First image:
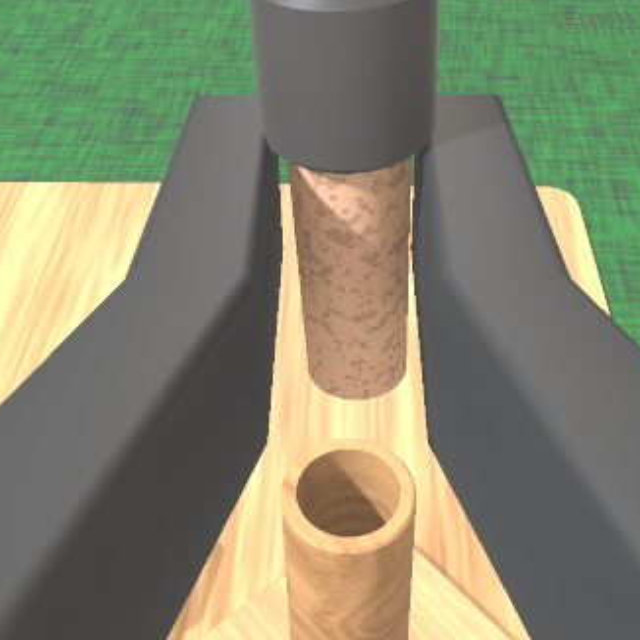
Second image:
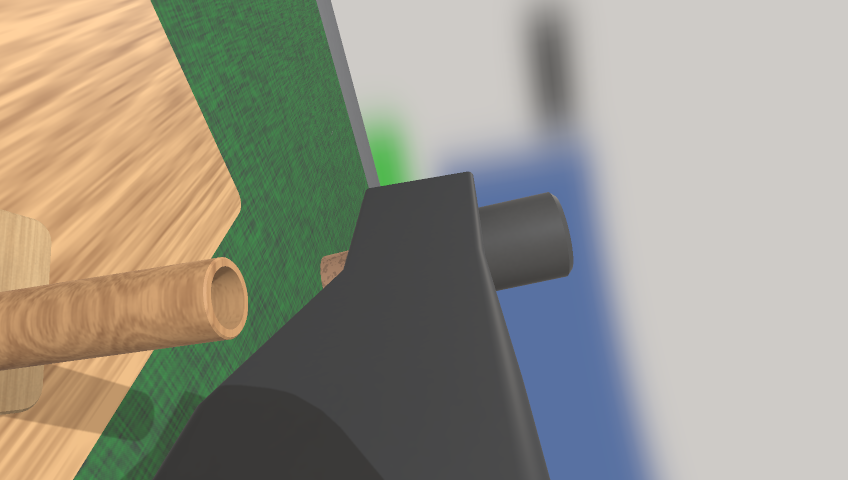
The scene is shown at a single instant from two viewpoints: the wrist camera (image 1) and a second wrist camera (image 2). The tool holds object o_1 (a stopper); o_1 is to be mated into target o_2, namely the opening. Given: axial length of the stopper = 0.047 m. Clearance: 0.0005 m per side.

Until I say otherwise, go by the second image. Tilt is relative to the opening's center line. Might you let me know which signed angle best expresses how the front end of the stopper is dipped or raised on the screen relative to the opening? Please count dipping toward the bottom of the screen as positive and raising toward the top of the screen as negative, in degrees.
+4°
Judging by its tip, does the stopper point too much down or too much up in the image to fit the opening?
down
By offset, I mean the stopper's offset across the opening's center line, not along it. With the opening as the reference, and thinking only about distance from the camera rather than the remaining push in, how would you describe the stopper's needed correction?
Closer to the camera
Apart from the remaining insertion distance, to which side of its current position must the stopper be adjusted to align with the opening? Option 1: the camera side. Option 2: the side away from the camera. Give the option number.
1
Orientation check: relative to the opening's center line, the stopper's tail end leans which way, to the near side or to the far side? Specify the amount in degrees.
Far side, 2°
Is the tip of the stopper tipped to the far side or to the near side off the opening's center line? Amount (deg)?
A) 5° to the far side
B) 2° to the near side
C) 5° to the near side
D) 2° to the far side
B
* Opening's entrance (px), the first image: (348, 491)
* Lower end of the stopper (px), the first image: (357, 364)
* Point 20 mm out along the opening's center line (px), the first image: (348, 379)
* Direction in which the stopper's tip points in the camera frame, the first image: [0.04, 0.85, 0.52]
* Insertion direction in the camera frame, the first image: [0.01, 0.82, 0.58]
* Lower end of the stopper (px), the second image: (330, 282)
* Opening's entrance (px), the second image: (228, 297)
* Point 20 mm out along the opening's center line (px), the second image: (322, 283)
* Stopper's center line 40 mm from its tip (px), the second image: (526, 240)
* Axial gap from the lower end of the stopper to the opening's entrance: 21 mm
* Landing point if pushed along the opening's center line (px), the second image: (232, 297)
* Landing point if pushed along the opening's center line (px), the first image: (356, 482)
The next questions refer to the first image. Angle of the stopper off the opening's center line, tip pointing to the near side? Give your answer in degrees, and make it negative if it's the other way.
4
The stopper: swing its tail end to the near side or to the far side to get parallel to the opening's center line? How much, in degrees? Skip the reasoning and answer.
Near side, 4°
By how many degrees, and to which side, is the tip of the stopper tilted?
2° to the right
